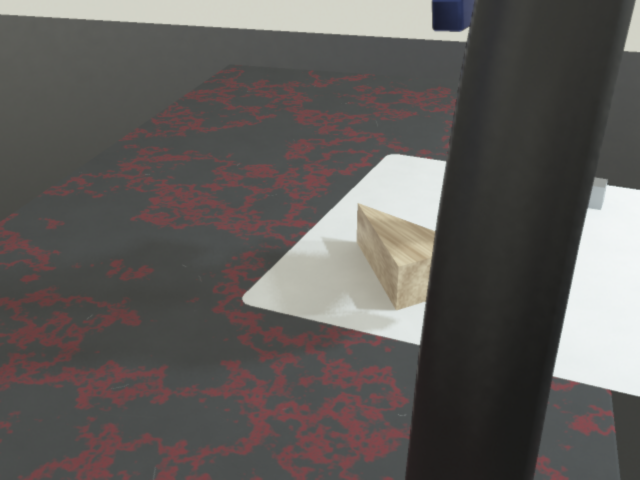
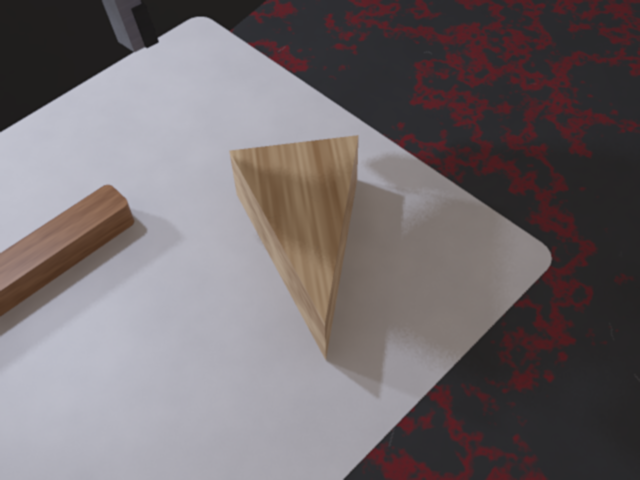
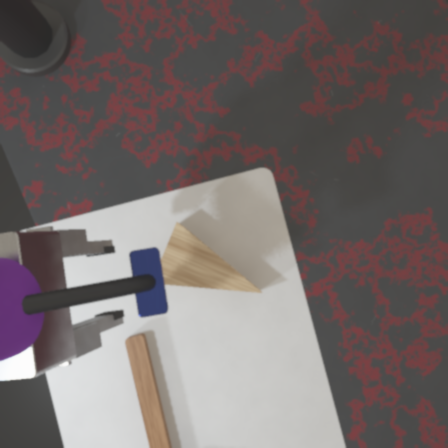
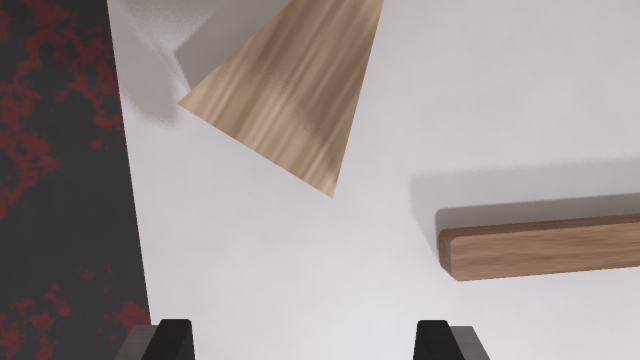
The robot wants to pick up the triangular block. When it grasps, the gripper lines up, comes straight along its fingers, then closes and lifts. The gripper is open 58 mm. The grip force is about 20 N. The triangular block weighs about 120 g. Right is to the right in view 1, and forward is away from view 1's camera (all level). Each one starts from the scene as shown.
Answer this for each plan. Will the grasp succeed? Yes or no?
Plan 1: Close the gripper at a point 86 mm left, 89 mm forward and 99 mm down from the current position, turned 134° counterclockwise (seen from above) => Yes
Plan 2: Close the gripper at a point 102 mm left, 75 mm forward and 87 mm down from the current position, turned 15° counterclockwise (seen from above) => No
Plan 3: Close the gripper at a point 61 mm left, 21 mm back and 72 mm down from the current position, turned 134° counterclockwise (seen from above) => No
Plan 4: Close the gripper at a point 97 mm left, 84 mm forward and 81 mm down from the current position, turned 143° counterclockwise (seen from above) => Yes
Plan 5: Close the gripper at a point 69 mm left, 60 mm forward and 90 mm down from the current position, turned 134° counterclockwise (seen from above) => No
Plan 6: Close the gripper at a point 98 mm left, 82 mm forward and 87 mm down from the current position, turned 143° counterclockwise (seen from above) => Yes
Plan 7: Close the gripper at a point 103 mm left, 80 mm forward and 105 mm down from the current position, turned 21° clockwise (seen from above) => Yes
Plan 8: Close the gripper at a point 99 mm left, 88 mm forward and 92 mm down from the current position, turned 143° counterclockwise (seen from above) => Yes
